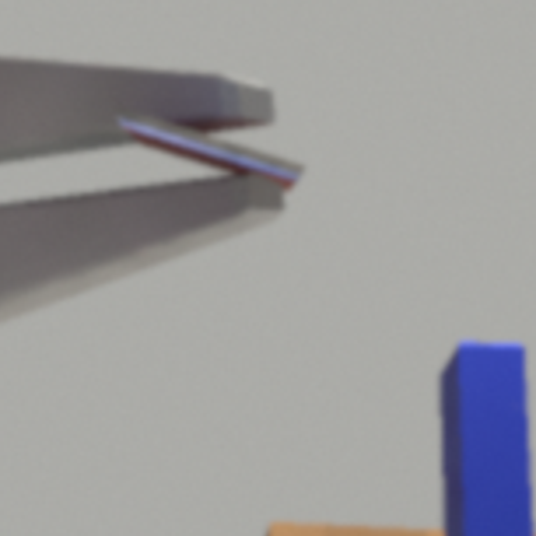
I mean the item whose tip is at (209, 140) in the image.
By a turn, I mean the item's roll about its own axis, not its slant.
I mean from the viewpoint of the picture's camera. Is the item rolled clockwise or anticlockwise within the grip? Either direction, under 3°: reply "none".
Clockwise
